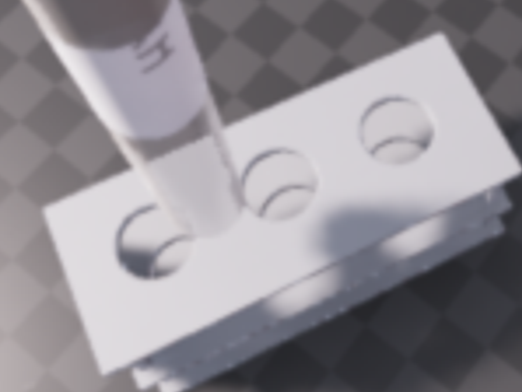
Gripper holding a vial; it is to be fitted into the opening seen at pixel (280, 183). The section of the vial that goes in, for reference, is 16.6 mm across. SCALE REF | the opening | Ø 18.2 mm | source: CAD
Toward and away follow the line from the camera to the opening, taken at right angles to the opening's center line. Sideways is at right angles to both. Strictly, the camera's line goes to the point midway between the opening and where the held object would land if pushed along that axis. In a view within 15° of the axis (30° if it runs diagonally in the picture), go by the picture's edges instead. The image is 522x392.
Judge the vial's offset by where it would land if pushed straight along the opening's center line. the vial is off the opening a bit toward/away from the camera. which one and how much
toward, 3.9 mm
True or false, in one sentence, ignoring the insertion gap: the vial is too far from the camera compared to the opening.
False, it is not too far from the camera.
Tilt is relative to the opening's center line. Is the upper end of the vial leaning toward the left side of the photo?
No
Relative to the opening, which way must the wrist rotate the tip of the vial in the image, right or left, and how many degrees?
Right, 4 degrees
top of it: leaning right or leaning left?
right
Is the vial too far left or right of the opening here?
left
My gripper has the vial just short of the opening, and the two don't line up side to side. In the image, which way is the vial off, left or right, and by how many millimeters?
Left, 16.1 mm
